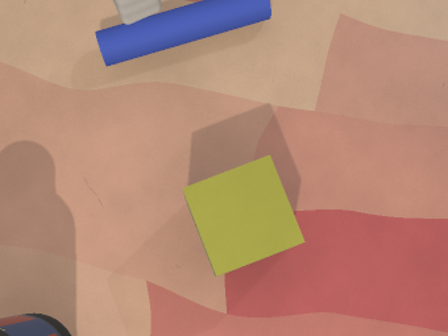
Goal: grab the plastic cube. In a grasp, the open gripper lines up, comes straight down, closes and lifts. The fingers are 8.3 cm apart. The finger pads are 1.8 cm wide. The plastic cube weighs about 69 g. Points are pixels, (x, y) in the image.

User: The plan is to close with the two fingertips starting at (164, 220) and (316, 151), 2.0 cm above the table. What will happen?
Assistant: It's held firmly, and lifts cleanly.
